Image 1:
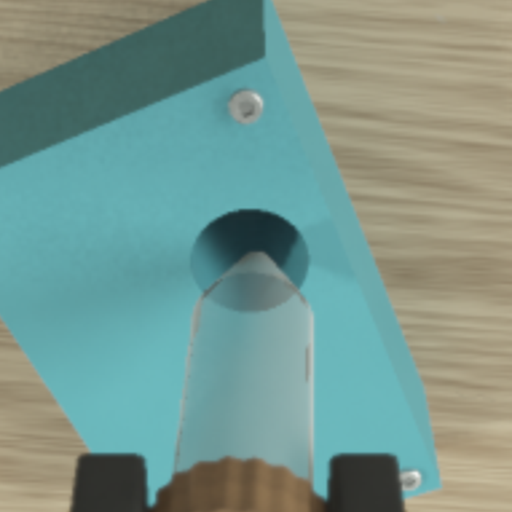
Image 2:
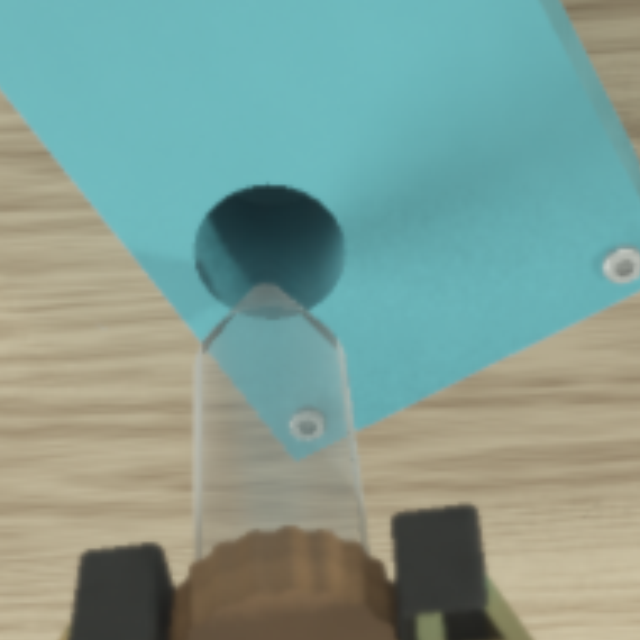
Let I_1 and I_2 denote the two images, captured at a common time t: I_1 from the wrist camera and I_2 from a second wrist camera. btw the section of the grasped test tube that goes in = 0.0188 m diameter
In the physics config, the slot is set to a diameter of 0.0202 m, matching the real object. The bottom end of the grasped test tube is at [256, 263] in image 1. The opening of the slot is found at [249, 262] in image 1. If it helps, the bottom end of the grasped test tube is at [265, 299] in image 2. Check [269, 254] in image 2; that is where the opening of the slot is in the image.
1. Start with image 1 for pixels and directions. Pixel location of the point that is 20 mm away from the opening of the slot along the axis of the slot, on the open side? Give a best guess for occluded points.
[250, 331]
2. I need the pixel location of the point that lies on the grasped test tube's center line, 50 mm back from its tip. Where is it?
[243, 469]
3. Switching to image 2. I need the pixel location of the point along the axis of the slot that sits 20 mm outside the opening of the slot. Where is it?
[268, 340]
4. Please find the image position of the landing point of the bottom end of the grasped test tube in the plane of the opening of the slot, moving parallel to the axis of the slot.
[266, 276]
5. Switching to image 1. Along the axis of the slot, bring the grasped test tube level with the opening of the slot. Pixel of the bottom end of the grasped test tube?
[256, 245]
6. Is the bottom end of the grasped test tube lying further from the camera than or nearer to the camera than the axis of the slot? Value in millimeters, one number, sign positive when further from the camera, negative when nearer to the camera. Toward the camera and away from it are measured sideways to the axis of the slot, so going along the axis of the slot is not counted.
-3
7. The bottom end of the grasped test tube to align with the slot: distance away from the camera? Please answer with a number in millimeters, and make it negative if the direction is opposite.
3
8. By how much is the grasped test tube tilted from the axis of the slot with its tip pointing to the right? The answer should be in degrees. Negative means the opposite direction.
2.7
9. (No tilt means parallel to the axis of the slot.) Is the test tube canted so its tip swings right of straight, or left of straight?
Right
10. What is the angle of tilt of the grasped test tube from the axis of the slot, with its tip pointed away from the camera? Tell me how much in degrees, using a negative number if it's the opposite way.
-0.6
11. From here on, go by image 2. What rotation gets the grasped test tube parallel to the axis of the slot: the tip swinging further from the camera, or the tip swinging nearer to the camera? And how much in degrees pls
nearer, 1.2 deg
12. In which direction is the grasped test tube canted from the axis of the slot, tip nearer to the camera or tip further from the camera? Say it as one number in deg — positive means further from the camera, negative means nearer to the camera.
1.2
